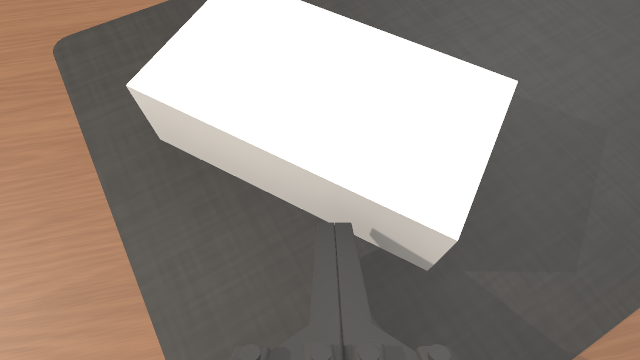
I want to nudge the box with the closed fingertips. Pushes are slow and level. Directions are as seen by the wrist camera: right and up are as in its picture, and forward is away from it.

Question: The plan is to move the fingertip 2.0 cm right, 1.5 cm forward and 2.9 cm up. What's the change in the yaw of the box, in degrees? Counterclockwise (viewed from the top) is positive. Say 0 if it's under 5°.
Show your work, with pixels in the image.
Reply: The push goes from (333, 247) to (383, 167).
In the image, it goes mostly up.
The center of mass is at (323, 112). Projected to the push's height, it's at (322, 121).
The push's line passes right of the center of mass.
Pushing up, right of the center of mass, turns it counterclockwise.
Answer: 23

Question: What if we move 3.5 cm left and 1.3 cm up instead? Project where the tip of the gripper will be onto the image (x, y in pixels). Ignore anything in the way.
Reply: (234, 211)

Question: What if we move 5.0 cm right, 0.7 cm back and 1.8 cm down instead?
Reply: (484, 305)

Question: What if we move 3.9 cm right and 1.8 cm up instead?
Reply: (443, 196)
